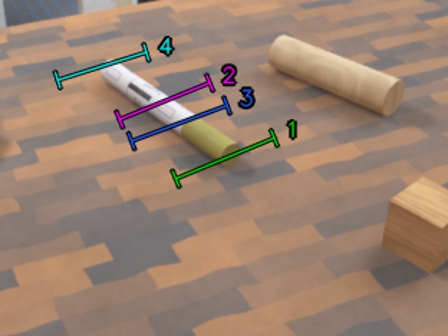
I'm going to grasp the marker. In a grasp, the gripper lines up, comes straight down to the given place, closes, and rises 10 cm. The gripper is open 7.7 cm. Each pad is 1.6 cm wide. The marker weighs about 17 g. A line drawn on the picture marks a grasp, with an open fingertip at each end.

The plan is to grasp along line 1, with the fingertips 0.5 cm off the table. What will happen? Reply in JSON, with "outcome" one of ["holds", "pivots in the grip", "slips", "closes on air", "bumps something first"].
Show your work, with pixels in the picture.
Open fingertips: [175, 178] and [274, 138]
Way in: clear.
The fingers overlap it by 1.1 cm from their tips.
Width at the pads: 1.5 cm
Once gripped, the pads press on it head-on.
Weight: about 17 g
Center of mass: [164, 109], 6.6 cm horizontally from the middle of where it's gripped
The pads can hold that.
Answer: {"outcome": "holds"}
